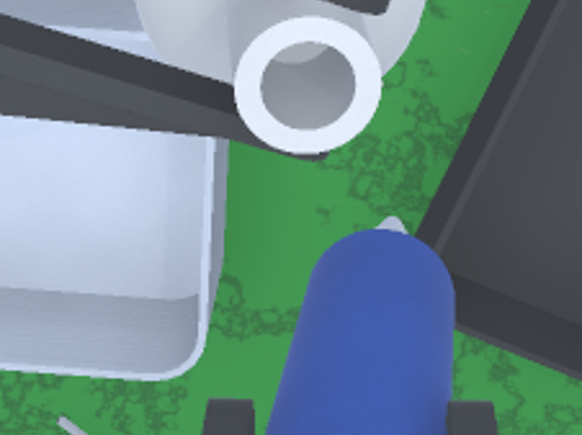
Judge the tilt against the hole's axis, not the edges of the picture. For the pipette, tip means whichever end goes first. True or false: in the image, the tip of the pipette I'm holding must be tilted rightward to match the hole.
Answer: False
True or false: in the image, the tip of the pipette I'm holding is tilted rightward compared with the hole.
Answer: True
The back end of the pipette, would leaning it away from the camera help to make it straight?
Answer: Yes
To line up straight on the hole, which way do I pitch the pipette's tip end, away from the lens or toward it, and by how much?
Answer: Toward the lens, 12°
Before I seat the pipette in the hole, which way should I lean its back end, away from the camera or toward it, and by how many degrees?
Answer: Away from the camera, by 12 degrees.
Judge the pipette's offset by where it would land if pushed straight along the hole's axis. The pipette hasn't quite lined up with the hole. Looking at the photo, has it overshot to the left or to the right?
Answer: It has overshot to the right.
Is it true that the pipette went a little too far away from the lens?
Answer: Yes
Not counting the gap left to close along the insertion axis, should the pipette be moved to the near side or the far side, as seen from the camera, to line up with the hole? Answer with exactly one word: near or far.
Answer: near
